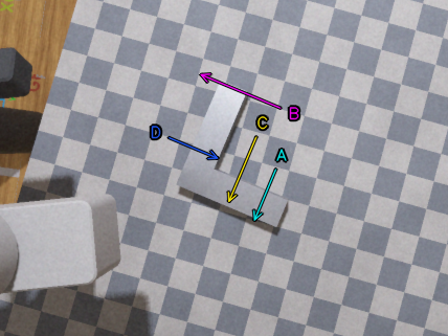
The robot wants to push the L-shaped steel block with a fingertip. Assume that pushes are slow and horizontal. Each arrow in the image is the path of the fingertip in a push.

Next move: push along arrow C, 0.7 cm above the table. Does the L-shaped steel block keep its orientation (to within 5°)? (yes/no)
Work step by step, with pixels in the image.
The push goes from (256, 136) to (229, 201).
In the image, it goes mostly down.
The center of mass is at (226, 162).
The push's line passes right of the center of mass.
Pushing down, right of the center of mass, turns it clockwise.
Answer: no
